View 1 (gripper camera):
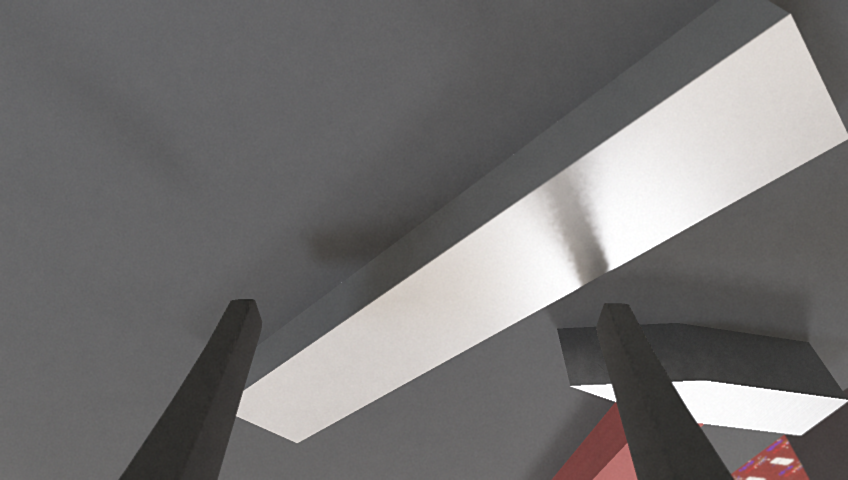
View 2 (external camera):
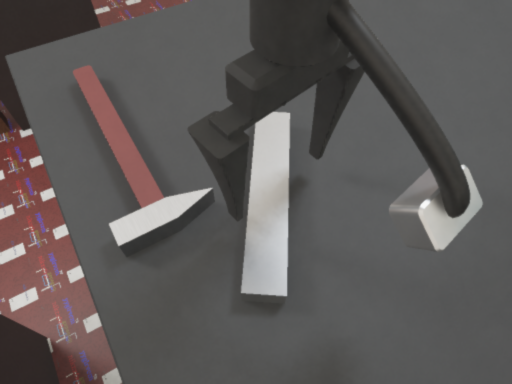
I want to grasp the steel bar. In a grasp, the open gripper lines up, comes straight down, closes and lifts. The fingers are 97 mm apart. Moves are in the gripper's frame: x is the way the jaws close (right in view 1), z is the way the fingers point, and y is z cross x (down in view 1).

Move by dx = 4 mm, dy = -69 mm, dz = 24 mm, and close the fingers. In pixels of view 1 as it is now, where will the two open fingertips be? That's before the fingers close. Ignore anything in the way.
(236, 33) and (659, 35)

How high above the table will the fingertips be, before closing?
2 mm

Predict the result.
A finger hits the steel bar on the way in.
